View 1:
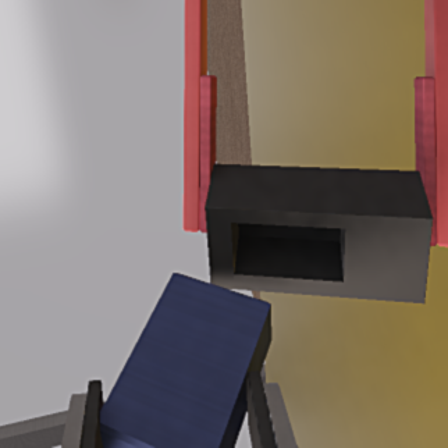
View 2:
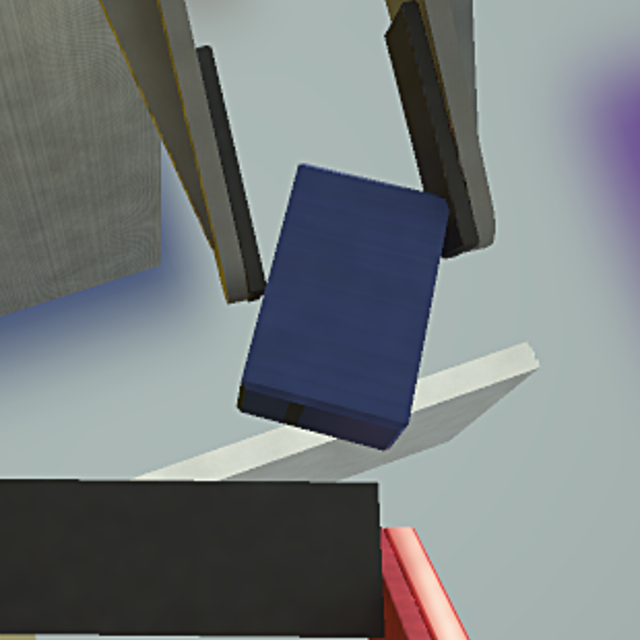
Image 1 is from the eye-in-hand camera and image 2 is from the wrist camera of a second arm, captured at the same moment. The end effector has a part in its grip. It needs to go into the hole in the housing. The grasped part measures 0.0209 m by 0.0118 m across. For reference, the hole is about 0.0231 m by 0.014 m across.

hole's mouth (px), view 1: (287, 252)
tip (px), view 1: (223, 302)
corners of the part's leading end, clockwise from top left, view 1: (178, 272), (268, 301), (269, 332), (183, 303)
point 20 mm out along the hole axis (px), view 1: (285, 328)
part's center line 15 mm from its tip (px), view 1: (195, 368)
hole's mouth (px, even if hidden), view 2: (218, 485)
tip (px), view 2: (316, 421)
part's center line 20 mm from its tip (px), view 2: (348, 282)
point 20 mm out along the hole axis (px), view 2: (217, 320)
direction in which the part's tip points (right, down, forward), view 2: [-0.27, 0.88, -0.39]
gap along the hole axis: 8.4 mm
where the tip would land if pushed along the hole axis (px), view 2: (318, 488)
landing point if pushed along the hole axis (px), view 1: (227, 273)
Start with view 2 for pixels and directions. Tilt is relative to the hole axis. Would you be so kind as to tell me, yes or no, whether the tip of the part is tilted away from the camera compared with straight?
No
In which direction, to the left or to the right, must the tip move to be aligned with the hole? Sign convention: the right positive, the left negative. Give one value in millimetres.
-12.2
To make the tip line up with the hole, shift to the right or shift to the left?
left
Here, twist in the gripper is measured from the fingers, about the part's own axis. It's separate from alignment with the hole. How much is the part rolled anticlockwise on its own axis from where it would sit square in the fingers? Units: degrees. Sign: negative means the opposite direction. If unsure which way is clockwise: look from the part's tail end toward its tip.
5
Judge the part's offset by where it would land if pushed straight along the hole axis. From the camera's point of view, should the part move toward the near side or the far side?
Toward the near side.
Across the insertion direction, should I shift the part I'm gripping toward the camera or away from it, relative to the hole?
I should shift it toward the camera.
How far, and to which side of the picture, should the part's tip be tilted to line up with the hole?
14° to the right
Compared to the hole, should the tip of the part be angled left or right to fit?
Right.
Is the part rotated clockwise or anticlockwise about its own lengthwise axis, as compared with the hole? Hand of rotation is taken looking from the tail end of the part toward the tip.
clockwise
